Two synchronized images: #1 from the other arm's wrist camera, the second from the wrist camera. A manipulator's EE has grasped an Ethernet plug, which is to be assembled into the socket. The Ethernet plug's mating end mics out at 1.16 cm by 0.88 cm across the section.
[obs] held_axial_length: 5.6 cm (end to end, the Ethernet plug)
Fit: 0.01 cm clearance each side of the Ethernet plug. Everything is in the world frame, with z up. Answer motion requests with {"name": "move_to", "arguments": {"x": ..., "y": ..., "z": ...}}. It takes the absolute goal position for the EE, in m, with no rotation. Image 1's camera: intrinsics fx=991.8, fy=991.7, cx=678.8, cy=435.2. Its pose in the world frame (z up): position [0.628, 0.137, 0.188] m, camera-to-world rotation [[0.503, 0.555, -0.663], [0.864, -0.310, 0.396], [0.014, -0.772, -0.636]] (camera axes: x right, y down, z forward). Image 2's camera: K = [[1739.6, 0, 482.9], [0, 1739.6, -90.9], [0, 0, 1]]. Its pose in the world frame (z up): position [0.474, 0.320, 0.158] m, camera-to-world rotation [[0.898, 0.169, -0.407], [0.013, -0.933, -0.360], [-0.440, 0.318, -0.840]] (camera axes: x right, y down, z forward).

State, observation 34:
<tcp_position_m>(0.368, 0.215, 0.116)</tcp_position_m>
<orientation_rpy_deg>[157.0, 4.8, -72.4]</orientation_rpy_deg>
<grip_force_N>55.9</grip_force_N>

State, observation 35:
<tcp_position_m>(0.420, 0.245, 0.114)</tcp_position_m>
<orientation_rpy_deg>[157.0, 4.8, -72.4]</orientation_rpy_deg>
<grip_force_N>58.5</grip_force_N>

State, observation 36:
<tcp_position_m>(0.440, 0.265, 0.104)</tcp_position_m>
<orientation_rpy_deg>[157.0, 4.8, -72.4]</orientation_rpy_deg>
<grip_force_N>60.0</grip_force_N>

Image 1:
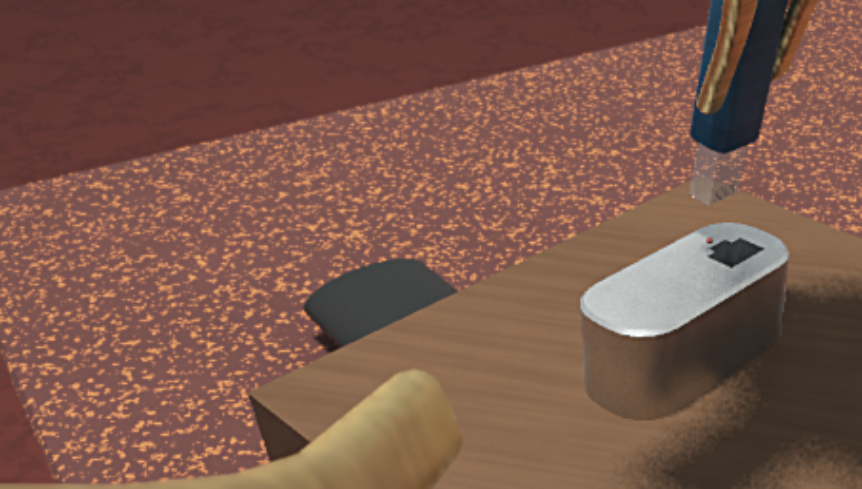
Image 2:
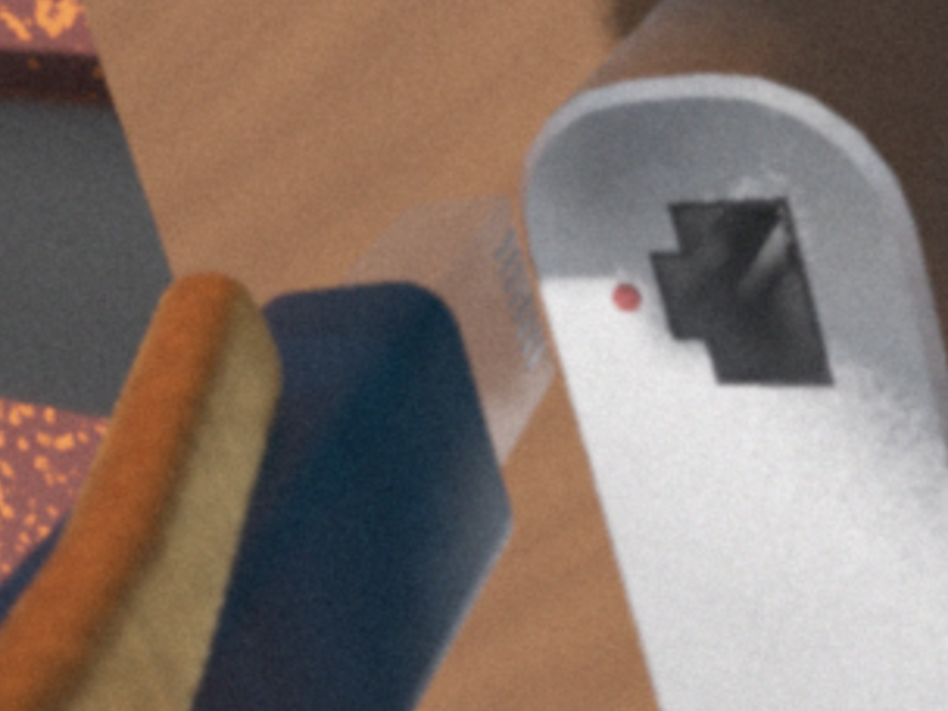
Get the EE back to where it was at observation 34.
{"name": "move_to", "arguments": {"x": 0.368, "y": 0.215, "z": 0.116}}
